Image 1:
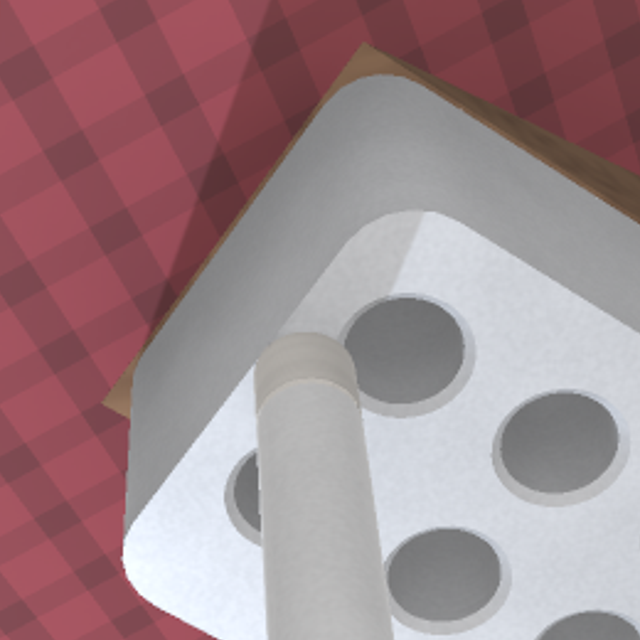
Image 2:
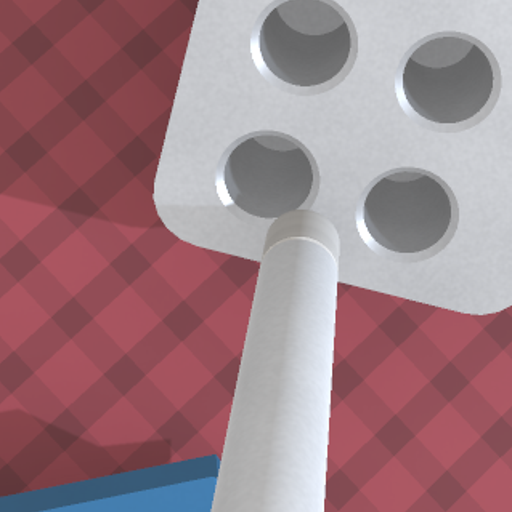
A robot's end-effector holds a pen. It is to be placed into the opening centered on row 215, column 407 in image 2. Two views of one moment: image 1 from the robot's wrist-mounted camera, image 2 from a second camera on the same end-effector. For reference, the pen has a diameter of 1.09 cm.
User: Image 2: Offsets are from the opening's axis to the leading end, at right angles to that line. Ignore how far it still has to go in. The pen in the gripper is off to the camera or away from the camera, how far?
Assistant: Away from the camera, 4.5 mm.

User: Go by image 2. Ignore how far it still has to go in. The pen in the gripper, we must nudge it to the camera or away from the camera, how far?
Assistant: To the camera, 4.5 mm.

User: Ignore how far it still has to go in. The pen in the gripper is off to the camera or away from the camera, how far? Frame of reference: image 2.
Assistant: Away from the camera, 4.5 mm.

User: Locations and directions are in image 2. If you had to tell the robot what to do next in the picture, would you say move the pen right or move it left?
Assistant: I'd say move it right.

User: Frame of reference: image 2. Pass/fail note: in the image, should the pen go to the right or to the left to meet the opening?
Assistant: To the right

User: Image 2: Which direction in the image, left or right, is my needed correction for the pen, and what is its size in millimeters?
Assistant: Right, 15.3 mm
